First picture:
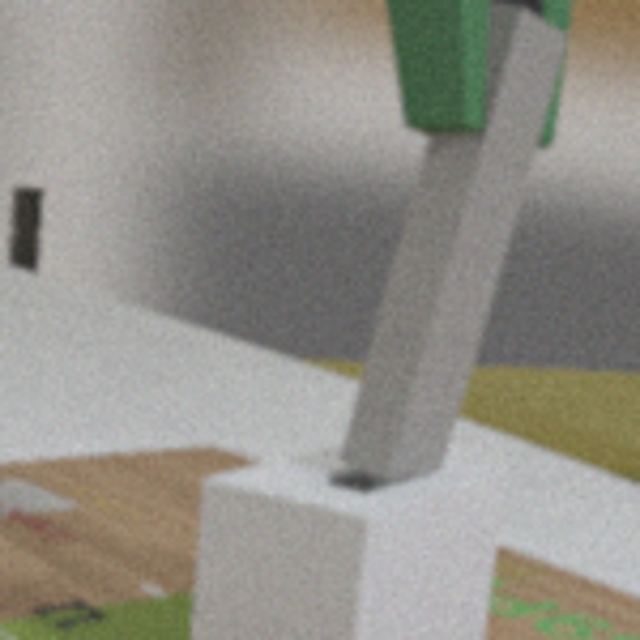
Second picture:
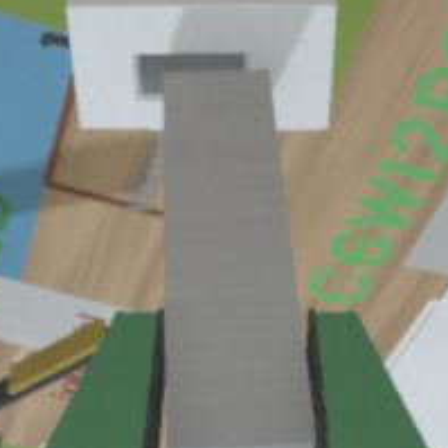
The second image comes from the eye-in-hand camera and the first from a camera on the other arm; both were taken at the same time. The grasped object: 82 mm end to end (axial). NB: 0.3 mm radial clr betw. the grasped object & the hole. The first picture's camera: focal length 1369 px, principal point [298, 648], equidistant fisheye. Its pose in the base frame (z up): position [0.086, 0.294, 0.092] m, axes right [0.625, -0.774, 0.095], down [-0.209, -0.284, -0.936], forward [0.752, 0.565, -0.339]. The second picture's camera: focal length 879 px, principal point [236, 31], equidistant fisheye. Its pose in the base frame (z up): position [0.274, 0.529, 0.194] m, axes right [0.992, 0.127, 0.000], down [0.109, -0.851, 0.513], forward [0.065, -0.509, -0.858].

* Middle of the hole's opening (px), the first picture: [368, 476]
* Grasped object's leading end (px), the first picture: [391, 466]
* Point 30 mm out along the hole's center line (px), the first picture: [387, 305]
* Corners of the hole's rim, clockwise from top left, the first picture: [310, 479], [373, 462], [423, 474], [363, 492]
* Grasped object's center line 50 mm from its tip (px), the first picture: [470, 192]
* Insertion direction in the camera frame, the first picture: [-0.10, 0.94, 0.34]
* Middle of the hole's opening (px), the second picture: [191, 77]
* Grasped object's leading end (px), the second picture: [216, 88]
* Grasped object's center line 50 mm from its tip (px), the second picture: [229, 288]
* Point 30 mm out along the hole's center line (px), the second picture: [184, 169]
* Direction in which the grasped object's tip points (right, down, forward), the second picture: [-0.06, -0.64, 0.77]
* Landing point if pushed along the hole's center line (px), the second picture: [216, 83]
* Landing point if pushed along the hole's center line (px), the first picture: [390, 474]

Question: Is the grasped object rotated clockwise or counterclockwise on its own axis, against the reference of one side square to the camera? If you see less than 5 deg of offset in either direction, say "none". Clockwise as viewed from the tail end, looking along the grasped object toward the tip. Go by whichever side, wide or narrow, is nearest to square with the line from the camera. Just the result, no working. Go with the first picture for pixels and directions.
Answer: Clockwise

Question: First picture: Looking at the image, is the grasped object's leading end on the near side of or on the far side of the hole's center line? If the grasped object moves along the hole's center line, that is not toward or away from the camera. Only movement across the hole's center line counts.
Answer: Far side

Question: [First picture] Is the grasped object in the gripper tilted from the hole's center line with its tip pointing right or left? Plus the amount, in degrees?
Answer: Left, 9 deg

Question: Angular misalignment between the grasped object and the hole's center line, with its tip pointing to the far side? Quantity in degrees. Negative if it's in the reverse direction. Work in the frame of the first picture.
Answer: 1

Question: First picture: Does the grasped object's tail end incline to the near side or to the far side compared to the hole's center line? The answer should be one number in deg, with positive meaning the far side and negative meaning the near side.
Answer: -1

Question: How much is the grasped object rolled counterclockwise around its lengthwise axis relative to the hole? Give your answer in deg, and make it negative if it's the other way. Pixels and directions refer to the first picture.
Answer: 0

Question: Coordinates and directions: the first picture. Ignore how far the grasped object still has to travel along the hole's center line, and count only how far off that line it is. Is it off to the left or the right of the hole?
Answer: right

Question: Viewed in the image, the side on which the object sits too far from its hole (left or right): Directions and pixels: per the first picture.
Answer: Right
